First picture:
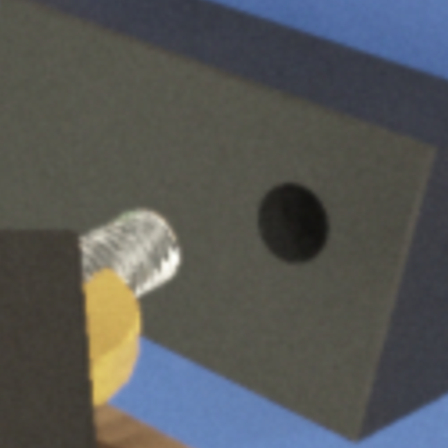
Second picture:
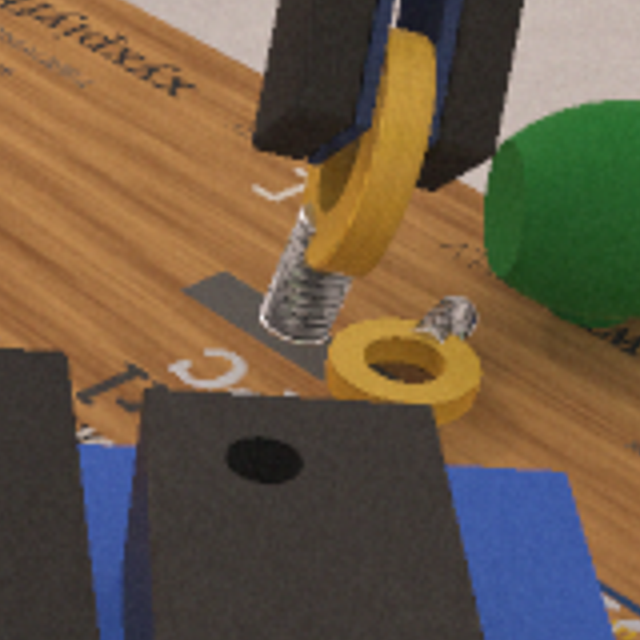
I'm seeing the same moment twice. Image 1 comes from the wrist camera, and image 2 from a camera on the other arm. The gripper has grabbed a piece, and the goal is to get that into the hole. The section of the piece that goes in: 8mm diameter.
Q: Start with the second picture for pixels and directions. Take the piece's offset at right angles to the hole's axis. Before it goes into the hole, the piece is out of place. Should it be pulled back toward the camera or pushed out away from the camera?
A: Pushed out

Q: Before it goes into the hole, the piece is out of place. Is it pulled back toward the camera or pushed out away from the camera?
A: Pulled back

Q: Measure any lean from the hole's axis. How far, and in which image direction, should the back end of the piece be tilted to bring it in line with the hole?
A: 11° to the left

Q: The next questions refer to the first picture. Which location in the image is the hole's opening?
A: [292, 223]

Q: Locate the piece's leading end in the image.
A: [150, 244]

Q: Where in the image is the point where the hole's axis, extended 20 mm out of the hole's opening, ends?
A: [187, 257]

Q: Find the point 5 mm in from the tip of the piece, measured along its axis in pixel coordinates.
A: [118, 262]

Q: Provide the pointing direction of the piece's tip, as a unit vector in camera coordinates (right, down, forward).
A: [0.68, -0.35, 0.64]

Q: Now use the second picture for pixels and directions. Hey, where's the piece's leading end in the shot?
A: [292, 326]

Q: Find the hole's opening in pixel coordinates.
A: [264, 460]

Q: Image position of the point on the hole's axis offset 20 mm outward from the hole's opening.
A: [289, 312]

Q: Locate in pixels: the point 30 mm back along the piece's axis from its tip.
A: [396, 76]

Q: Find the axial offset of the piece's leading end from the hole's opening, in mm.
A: 20.9 mm

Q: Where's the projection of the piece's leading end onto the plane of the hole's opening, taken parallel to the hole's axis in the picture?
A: [266, 481]

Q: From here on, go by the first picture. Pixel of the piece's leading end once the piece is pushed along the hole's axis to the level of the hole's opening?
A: [261, 210]
